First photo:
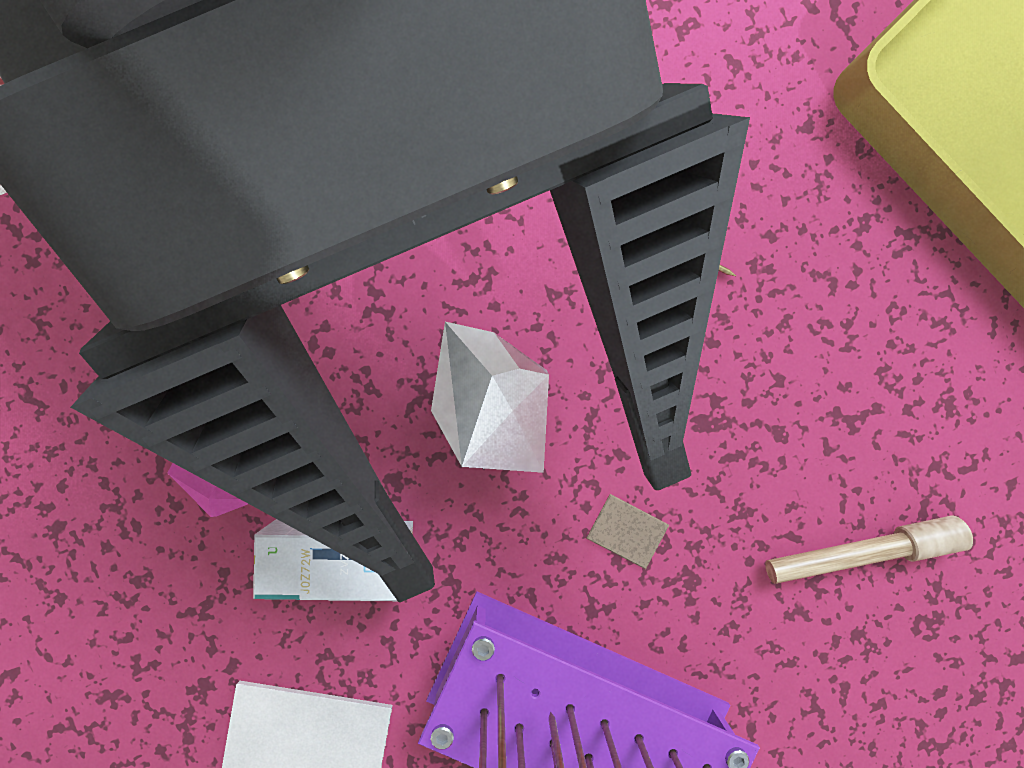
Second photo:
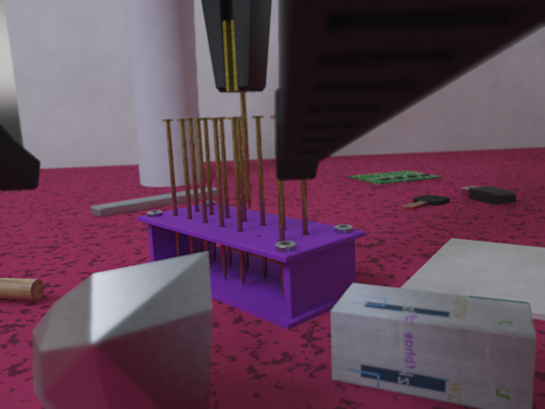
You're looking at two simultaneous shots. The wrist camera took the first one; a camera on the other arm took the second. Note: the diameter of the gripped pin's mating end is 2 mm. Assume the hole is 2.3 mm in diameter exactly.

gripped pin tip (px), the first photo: [550, 712]
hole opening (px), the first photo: [535, 693]
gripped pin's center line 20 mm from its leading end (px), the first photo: [559, 761]
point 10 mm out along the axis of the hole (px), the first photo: [537, 714]
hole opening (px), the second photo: [260, 235]
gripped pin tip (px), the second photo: [249, 209]
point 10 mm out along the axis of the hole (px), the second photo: [258, 208]
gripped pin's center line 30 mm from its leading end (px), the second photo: [244, 123]
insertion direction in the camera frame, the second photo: [0.04, 0.98, 0.19]
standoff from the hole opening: 9.4 mm
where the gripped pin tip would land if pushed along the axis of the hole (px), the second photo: [250, 235]
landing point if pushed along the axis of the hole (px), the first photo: [547, 693]
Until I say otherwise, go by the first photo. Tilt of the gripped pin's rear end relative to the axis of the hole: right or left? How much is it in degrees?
0 degrees
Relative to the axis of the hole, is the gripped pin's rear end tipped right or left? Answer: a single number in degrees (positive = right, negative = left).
0
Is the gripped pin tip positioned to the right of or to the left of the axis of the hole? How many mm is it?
right, 3.6 mm
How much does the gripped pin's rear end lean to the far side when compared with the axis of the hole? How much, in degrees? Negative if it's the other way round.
0
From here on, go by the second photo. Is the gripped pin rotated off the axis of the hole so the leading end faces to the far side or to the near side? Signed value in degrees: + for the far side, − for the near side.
0
